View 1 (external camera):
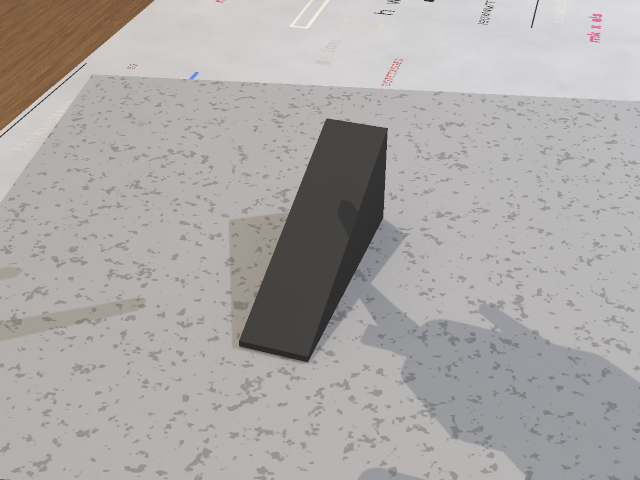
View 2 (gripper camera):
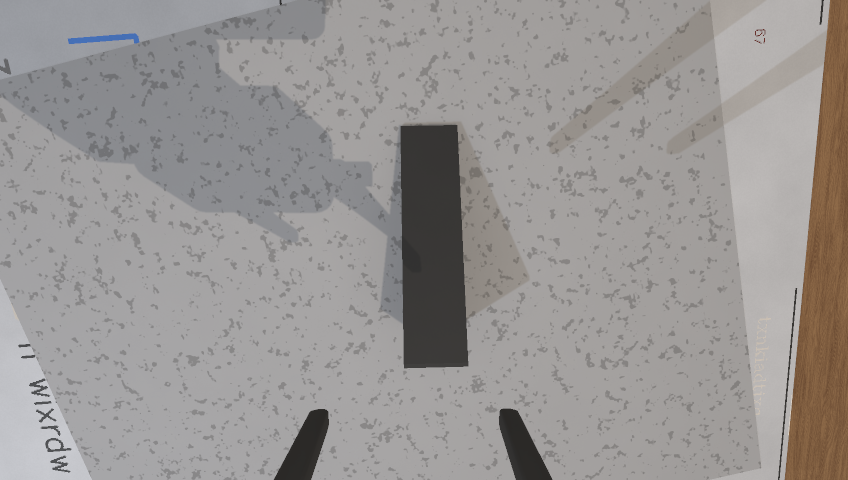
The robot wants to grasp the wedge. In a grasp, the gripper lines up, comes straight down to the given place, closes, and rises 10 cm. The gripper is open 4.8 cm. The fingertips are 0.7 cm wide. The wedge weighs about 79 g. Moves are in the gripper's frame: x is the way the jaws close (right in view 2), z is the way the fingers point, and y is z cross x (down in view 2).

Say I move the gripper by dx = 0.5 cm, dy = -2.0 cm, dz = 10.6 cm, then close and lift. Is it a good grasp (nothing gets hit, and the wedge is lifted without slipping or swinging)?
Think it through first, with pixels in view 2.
Open fingertips: (379, 260) and (471, 260)
Their height above the table: 1.5 cm
Way in: clear.
The fingers overlap it by 1.9 cm from their tips.
Width at the pads: 2.9 cm
Once gripped, the pads press on it head-on.
Weight: about 79 g
Center of mass: (432, 267), 0.3 cm horizontally from the middle of where it's gripped
The pads can hold that.
Answer: Yes.
